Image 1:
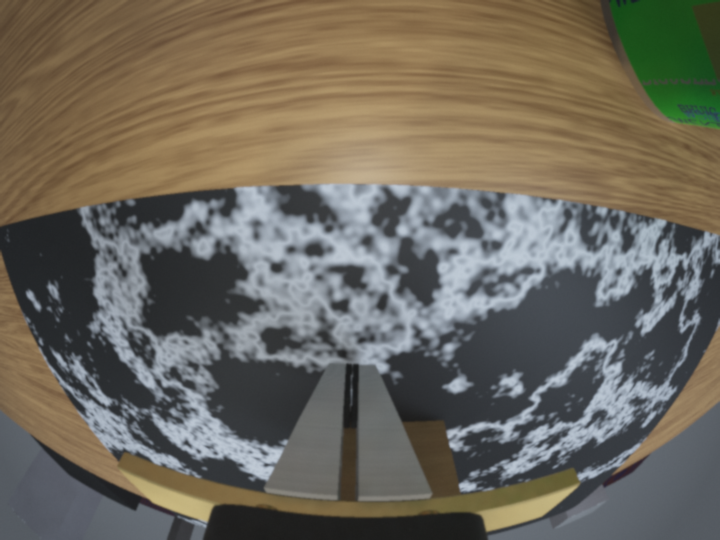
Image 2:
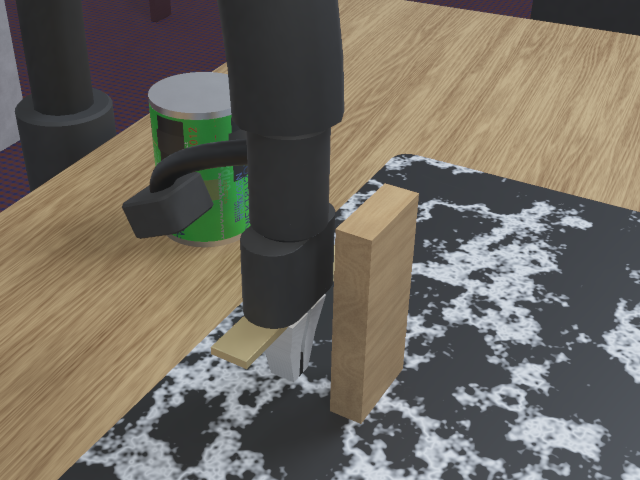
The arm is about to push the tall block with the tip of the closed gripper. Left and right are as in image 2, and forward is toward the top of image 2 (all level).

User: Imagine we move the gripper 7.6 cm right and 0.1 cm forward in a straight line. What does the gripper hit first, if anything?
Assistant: The tall block
